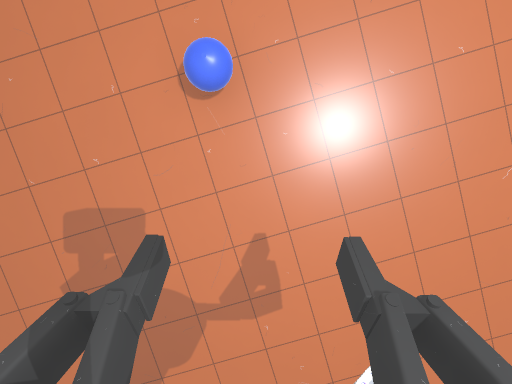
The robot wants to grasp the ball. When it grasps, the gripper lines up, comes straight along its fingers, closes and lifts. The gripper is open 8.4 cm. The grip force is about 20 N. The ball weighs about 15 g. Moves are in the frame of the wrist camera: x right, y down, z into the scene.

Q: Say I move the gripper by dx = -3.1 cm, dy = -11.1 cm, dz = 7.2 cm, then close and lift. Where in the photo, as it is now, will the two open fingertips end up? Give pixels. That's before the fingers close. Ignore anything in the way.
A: (159, 84) and (268, 85)

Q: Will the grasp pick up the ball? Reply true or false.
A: true

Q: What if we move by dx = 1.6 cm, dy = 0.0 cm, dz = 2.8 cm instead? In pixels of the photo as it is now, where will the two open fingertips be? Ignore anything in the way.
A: (211, 238) and (351, 239)

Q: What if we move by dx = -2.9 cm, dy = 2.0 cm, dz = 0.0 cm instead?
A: (108, 288) and (280, 290)

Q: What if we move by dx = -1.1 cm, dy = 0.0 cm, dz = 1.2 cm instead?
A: (155, 243) and (312, 245)

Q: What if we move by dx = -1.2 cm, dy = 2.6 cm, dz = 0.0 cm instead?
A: (143, 302) and (315, 304)
